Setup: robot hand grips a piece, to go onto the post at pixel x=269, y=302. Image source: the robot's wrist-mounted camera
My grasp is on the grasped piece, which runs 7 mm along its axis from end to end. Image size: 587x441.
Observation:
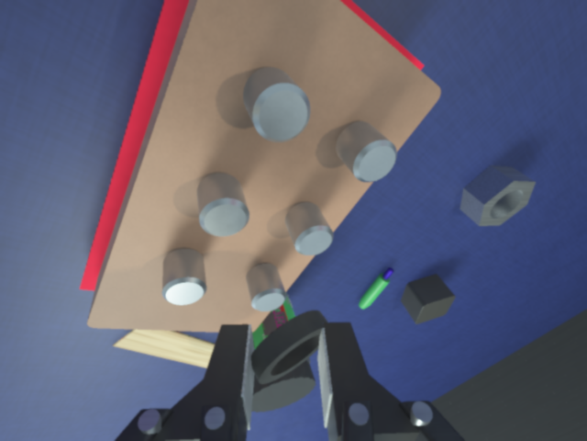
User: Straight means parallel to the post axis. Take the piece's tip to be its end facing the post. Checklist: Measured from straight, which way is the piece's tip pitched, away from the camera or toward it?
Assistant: The tip is pitched 9° toward the camera.
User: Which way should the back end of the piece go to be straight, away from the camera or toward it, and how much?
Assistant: Toward the camera, 9 degrees.
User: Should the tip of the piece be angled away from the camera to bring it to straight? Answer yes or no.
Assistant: yes
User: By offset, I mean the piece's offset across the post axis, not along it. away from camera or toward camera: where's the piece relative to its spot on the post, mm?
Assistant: toward camera, 15 mm
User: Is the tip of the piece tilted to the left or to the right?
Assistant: The tip is tilted to the left.
